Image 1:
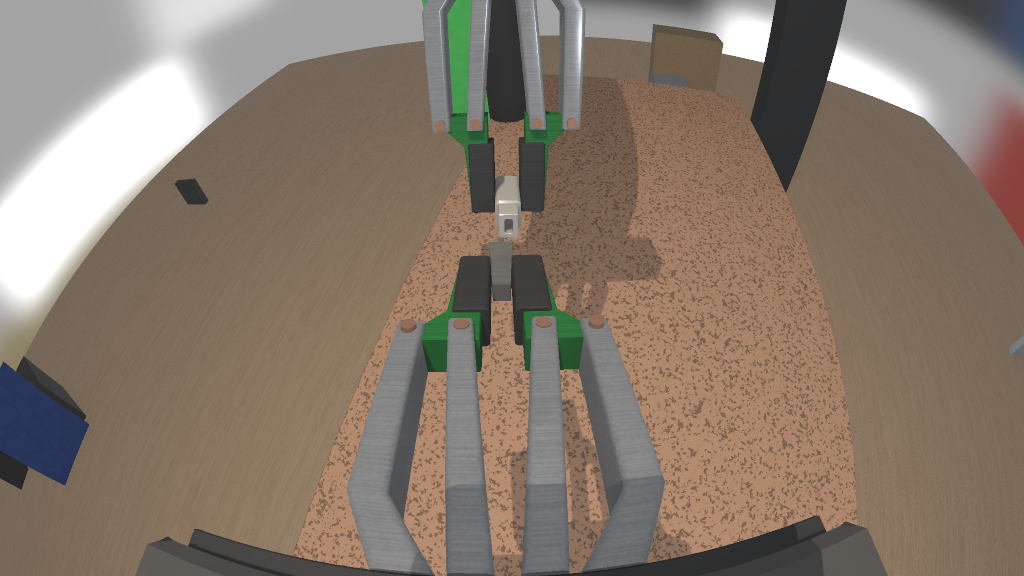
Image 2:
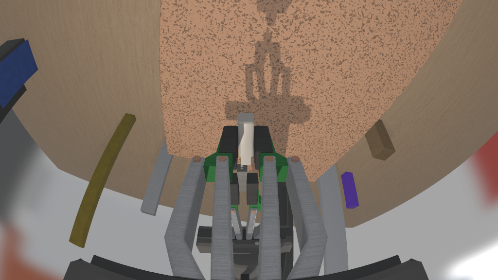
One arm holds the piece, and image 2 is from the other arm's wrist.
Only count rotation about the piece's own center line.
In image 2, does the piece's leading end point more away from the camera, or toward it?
toward
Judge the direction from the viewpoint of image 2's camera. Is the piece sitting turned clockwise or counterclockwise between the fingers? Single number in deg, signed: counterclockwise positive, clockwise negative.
0
